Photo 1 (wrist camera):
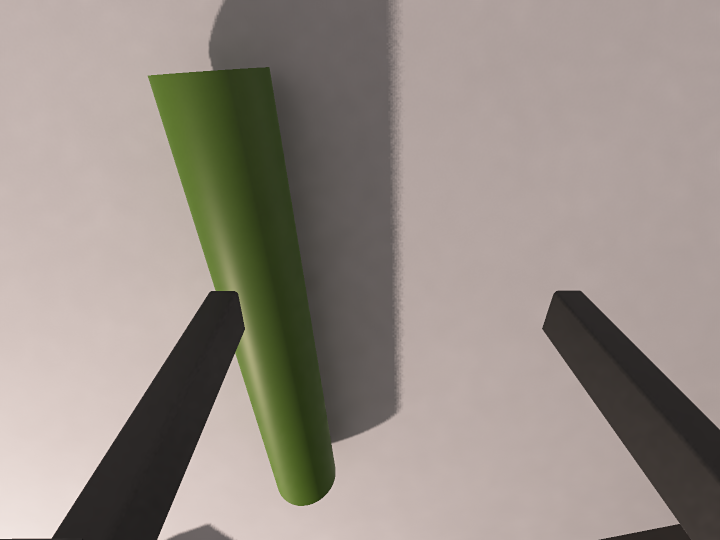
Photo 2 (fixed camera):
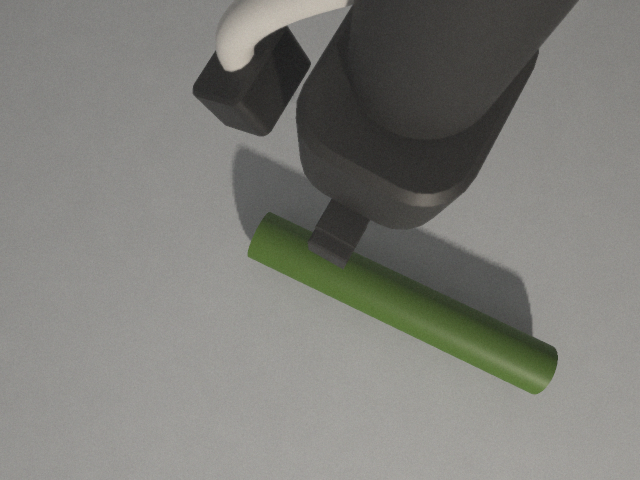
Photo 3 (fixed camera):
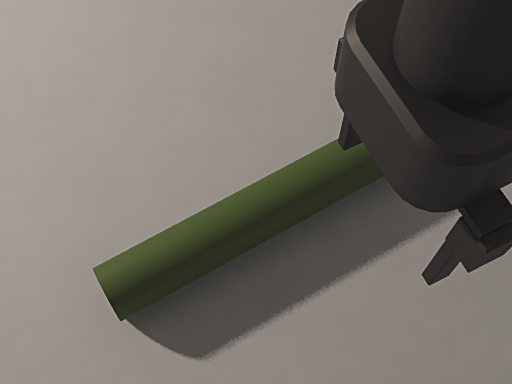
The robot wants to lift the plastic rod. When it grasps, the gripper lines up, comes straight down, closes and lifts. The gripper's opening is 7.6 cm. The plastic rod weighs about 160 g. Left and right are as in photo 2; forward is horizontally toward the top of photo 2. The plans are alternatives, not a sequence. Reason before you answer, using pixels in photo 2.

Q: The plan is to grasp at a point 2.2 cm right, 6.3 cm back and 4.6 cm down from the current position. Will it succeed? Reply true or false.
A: Open fingertips: (371, 351) and (426, 249)
Their height above the table: 1.7 cm
Way in: clear.
The fingers overlap it by 1.6 cm from their tips.
Width at the pads: 3.3 cm
Once gripped, the pads press on it about 5° from head-on.
Weight: about 160 g
Center of mass: (397, 300), 0.1 cm horizontally from the middle of where it's gripped
The pads can hold that.
Answer: true

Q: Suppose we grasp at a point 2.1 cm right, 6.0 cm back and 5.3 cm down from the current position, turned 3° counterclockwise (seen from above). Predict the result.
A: Open fingertips: (370, 347) and (419, 245)
Their height above the table: 1.0 cm
Way in: clear.
The fingers overlap it by 2.3 cm from their tips.
Width at the pads: 3.3 cm
Once gripped, the pads press on it head-on.
Weight: about 160 g
Center of mass: (397, 300), 0.2 cm horizontally from the middle of where it's gripped
The pads can hold that.
Answer: It's held firmly, and lifts cleanly.

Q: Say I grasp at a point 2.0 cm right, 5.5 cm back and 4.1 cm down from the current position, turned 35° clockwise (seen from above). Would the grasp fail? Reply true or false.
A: Open fingertips: (343, 312) and (448, 261)
Their height above the table: 2.2 cm
Way in: clear.
The fingers overlap it by 1.2 cm from their tips.
They meet a corner or a slope.
That's too steep for friction to hold.
Answer: true

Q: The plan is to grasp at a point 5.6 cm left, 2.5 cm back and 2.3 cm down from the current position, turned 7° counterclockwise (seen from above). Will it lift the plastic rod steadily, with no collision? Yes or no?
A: Open fingertips: (252, 294) and (302, 182)
Their height above the table: 4.0 cm
Way in: clear.
Between the pads: nothing. They close 0.6 cm short of it.
Answer: No

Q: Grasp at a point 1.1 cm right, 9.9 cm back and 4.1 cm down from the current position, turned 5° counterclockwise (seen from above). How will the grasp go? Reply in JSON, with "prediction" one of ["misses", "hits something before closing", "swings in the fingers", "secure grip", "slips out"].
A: Open fingertips: (361, 414) and (408, 302)
Their height above the table: 2.2 cm
Way in: a finger hits the plastic rod at (406, 296).
Answer: {"prediction": "hits something before closing"}
